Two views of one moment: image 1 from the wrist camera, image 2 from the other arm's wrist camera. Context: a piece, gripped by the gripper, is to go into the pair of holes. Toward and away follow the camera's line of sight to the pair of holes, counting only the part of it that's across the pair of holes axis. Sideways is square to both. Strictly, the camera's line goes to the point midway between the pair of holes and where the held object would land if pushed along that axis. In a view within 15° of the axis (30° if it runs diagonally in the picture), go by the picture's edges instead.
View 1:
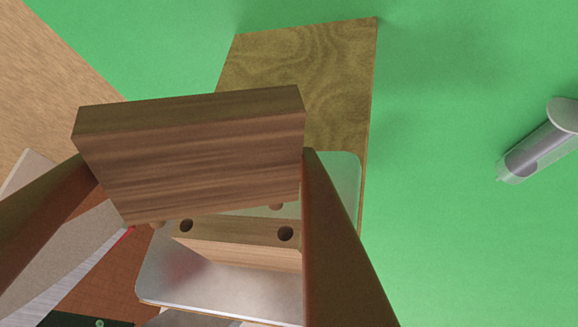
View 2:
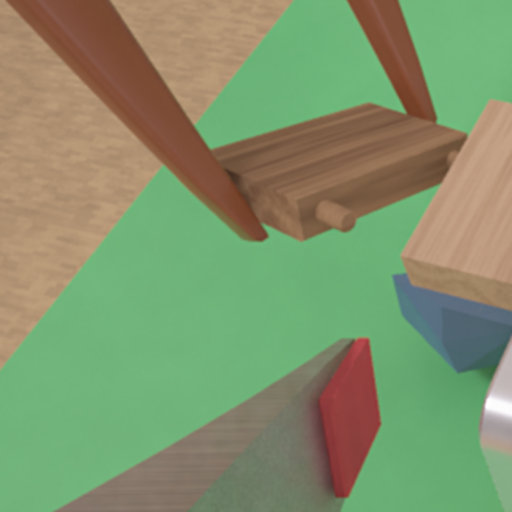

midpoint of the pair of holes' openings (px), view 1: (233, 228)
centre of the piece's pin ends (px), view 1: (218, 214)
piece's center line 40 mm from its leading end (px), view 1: (193, 111)
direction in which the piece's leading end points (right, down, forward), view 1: [-0.03, 0.64, 0.77]
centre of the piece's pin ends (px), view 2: (417, 193)
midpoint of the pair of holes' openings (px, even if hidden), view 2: (452, 187)
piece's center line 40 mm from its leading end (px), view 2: (294, 146)
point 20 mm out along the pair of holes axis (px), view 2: (362, 167)
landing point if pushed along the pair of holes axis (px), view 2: (450, 201)
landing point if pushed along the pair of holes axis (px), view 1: (229, 222)
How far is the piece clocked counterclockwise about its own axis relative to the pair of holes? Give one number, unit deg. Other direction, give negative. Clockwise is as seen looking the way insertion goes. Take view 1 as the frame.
23
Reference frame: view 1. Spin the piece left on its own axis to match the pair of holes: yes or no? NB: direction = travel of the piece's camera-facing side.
yes
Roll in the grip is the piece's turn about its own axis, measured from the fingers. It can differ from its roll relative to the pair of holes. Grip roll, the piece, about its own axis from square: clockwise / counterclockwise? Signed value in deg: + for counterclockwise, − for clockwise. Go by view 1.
13
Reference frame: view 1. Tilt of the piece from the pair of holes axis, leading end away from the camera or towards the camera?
away
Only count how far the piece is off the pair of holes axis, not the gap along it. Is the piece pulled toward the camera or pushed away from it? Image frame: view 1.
pushed
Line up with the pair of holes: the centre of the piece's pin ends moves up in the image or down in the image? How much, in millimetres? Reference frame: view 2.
up, 2.6 mm
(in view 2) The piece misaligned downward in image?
Yes
